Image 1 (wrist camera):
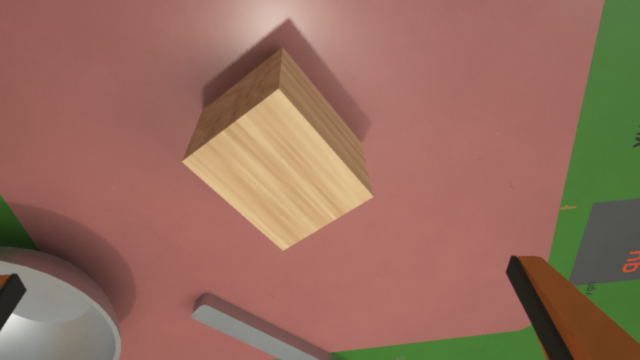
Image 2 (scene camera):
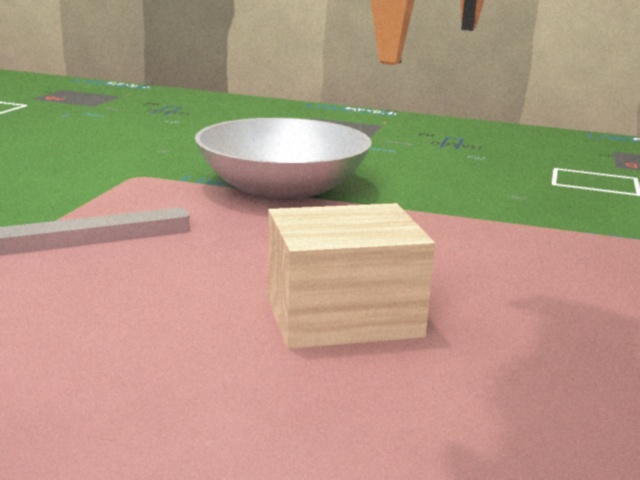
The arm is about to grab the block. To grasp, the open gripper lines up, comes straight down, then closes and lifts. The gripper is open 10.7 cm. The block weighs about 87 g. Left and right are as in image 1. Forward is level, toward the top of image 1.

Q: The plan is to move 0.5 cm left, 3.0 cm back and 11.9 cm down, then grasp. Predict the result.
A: It's held firmly, and lifts cleanly.
